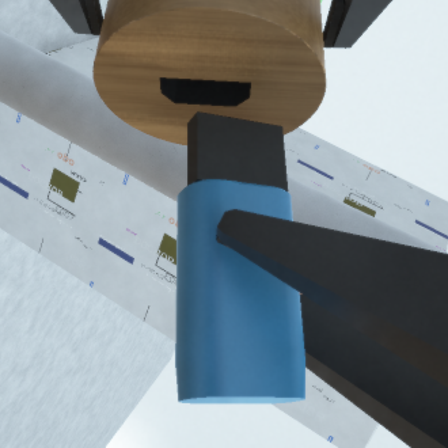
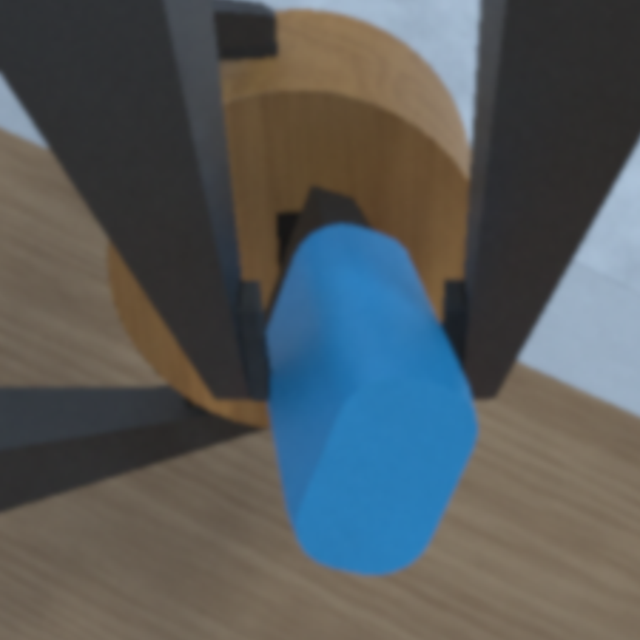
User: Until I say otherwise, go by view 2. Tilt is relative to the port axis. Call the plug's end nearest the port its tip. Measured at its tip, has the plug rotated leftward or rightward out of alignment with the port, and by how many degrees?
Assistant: Leftward, 7°
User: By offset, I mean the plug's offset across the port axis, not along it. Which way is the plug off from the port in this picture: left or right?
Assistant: right
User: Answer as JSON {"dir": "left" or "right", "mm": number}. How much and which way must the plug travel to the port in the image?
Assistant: {"dir": "left", "mm": 1}
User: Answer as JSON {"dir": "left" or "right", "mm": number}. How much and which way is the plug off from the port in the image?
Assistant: {"dir": "right", "mm": 1}
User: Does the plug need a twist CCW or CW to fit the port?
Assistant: It needs a 22° twist CCW.
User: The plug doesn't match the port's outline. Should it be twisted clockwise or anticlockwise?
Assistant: anticlockwise
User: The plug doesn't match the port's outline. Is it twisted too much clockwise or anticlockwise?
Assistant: clockwise
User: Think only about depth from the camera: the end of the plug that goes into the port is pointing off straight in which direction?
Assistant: Away from the camera
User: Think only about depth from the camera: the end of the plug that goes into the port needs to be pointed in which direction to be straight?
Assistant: Toward the camera
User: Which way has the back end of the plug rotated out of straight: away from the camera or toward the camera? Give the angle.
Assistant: Toward the camera, 5°
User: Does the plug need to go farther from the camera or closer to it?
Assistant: Farther from the camera, by 7 mm.
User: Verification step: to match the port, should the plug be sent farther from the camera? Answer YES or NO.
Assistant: YES
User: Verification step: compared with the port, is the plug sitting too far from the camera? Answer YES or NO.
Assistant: NO
